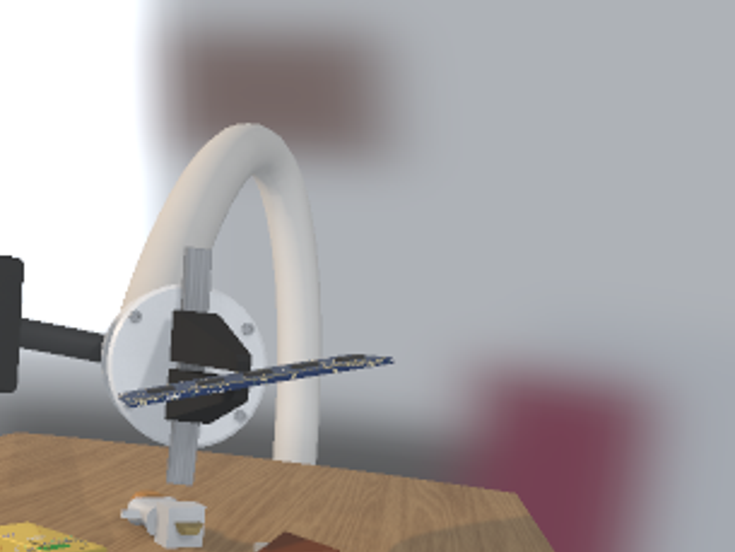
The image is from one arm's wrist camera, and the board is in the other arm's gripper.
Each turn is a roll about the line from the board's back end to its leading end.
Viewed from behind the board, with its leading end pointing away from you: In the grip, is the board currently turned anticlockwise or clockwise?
clockwise
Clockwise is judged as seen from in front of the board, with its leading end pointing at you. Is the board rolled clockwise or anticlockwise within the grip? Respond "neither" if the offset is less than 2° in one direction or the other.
anticlockwise
